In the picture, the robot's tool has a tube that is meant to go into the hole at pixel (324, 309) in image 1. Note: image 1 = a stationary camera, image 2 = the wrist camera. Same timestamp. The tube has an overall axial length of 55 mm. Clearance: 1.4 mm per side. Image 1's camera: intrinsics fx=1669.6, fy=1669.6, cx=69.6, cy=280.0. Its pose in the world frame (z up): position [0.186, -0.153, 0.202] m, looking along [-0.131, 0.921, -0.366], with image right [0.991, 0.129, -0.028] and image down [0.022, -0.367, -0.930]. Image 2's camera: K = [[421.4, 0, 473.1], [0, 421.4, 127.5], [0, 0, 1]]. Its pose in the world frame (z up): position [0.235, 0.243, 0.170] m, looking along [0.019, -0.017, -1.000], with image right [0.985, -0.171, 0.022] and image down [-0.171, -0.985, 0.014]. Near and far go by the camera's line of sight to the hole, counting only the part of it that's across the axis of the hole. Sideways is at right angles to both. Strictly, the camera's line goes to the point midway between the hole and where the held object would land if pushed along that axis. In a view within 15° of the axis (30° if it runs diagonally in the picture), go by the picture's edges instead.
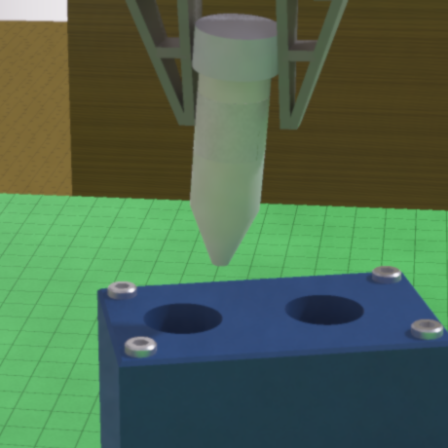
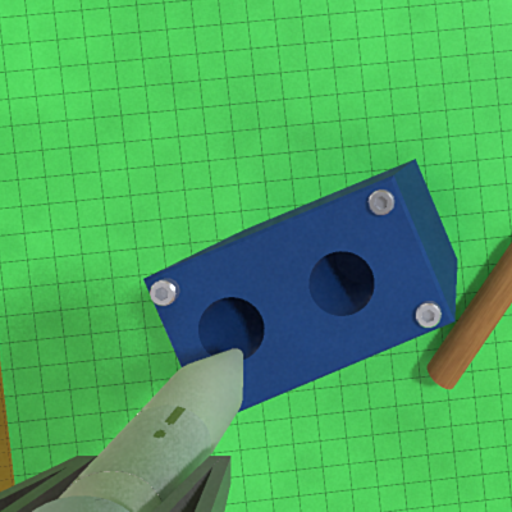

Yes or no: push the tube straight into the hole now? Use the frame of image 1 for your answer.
No. Swing the tube's rear end 4 degrees left and 4 degrees away from the camera, pivoting on its tip. Move the tube 23.6 mm right and 7.9 mm away from the camera. Then push it straight in.
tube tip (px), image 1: [220, 262]
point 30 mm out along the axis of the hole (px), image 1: [328, 185]
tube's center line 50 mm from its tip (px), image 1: [237, 47]
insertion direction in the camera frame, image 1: [0.03, 0.93, 0.37]
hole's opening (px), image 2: [341, 283]
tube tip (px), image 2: [234, 356]
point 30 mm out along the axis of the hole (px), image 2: [299, 339]
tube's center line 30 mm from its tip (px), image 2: [154, 461]
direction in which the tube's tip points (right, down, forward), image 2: [-0.10, -0.06, 0.99]
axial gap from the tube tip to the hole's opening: 14.1 mm
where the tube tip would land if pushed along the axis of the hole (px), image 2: [262, 327]
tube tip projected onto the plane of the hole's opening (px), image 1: [219, 320]
